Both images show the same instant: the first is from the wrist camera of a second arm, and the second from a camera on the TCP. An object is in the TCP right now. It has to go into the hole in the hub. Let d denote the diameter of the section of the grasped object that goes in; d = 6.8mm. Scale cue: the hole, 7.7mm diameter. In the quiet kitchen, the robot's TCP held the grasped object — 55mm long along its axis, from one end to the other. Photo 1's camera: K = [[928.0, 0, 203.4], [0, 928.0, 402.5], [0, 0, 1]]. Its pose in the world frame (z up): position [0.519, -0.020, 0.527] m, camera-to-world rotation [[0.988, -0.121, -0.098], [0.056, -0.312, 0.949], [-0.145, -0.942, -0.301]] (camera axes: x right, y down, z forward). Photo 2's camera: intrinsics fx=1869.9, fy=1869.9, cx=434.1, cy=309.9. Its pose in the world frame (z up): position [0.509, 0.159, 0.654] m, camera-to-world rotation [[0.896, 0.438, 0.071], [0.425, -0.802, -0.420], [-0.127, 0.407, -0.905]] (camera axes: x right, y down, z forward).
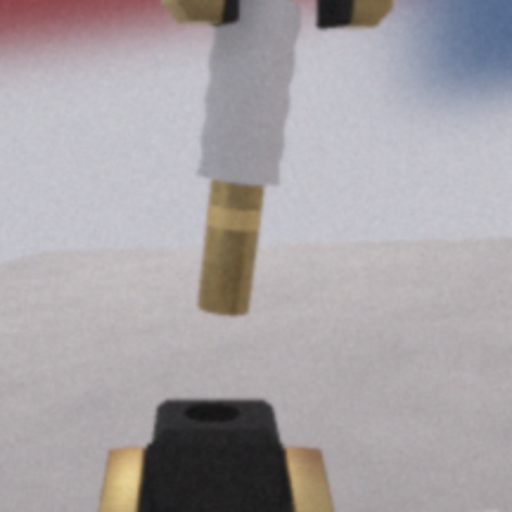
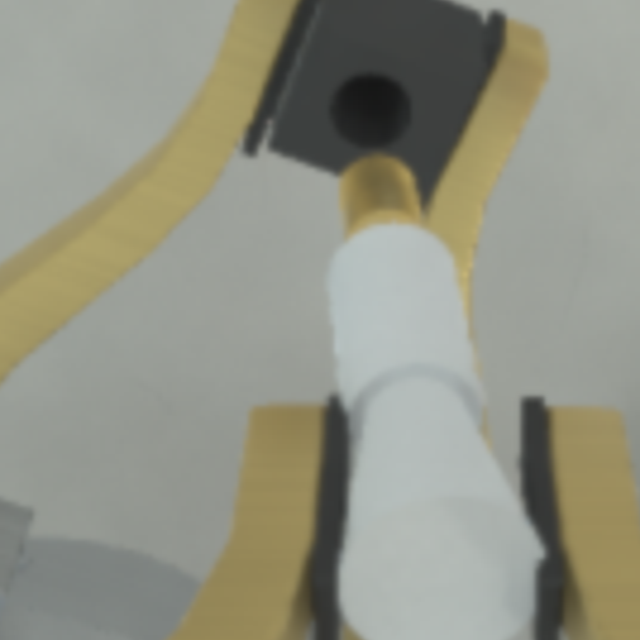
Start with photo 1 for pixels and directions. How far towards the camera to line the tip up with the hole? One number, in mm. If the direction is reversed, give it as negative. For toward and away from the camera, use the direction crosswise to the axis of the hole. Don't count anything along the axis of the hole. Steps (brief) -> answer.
Photo 1: tip at (222, 309), hole at (212, 412)
Photo 2: tip at (376, 188), hole at (371, 111)
Let g be the gap along the axis, d the offset away from photo 1's camera, and s the offset to the right in photo 1
s ≈ 1.4 mm
In photo 1 it looks 13.2 mm out along the axis: 0.95 g + 0.32 d = 13.2
In photo 2 it looks 6.7 mm out along the axis: 0.37 g - 0.88 d + 0.29 s = 6.7
Solving: g = 14.3 mm, d = -1.1 mm
Final answer: -1.1

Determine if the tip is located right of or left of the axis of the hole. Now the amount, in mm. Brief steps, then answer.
Tip at (222, 309), hole at (212, 412)
Gap along the axis ≈ 14.4 mm
Pushed straight in, it lands at (222, 415)
Its miss has a component of 10.1 px right
Scale that way ≈ 7.48 px/mm
Offset = 10.1 / 7.48 = 1.4 mm
Final answer: 1.4 mm right

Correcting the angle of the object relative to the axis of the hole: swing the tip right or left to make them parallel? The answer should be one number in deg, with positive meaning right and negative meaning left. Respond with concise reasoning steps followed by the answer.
Tip at (222, 309)
30 mm back along its center line: (252, 61)
If it were straight, that would be at (224, 60)
The difference has a component of 27.7 px right
At about 8.47 px/mm, that's 27.7 / 8.47 = 3.3 mm
Its rear end leans asin(3.3 / 30) = 6° that way, so its tip points left
Final answer: 6
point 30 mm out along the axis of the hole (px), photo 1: (212, 184)
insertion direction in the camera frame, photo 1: [0.00, 0.95, 0.31]
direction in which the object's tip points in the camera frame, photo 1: [-0.11, 0.94, 0.32]
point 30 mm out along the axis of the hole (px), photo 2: (361, 250)
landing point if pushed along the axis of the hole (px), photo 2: (379, 126)
